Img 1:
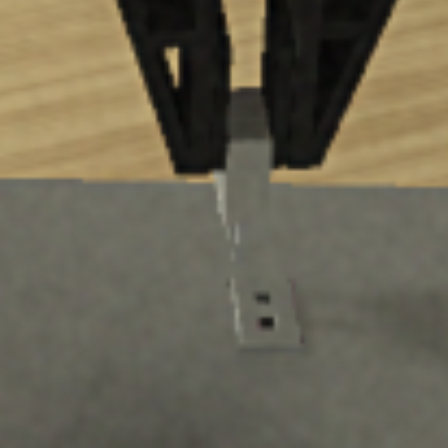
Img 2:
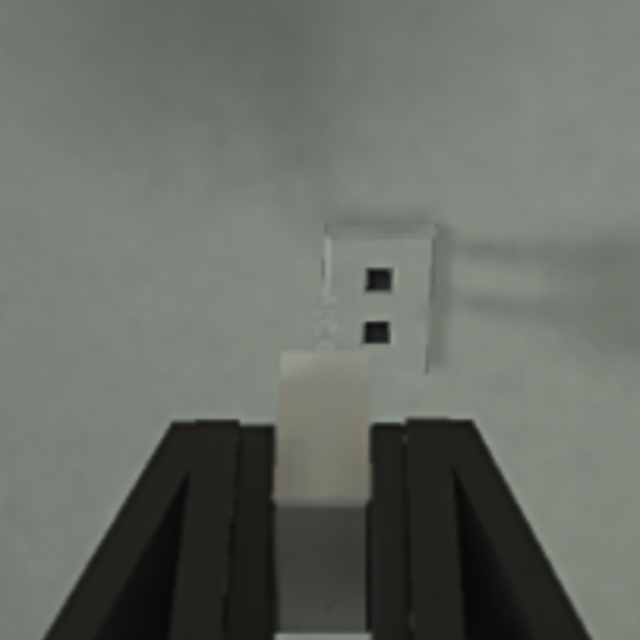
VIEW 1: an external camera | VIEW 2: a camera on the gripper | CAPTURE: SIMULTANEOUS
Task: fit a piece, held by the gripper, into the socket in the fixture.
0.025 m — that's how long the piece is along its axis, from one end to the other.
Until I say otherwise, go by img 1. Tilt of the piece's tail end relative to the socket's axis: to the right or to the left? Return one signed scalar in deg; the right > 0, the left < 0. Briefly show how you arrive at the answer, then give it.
Tip at (237, 249)
20 mm back along its center line: (243, 142)
If it were straight, that would be at (255, 142)
The difference has a component of 11.6 px to the left
At about 7.39 px/mm, that's 11.6 / 7.39 = 1.6 mm
Its tail end leans asin(1.6 / 20) = 5° that way, so its tip points to the right
So: -5
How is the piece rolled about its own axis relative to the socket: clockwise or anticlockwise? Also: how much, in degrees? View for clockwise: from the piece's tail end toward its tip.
anticlockwise, 2°
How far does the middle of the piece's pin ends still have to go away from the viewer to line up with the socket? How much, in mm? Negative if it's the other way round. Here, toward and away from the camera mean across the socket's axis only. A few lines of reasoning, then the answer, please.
Img 1: tip at (237, 249), socket at (266, 309)
Img 2: tip at (327, 332), socket at (379, 308)
Let g be the gap along the axis, d the offset away from img 1's camera, and s the offset to the right in img 1
s ≈ -5.4 mm
In img 1 it looks 7.5 mm out along the axis: 0.73 g + 0.68 d = 7.5
In img 2 it looks 1.1 mm out along the axis: 0.59 g - 0.75 d + 0.29 s = 1.1
Solving: g = 7.8 mm, d = 2.6 mm
So: -2.6
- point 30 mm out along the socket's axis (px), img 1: (294, 150)
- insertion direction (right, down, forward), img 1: [-0.02, 0.72, 0.70]
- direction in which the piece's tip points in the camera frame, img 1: [0.06, 0.72, 0.69]
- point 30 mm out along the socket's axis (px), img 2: (419, 577)
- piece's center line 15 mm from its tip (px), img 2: (324, 463)
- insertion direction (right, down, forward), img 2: [-0.09, -0.42, 0.90]
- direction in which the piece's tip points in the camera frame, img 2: [-0.01, -0.42, 0.91]
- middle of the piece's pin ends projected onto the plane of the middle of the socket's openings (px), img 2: (321, 271)
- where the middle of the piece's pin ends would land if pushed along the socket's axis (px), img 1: (230, 290)
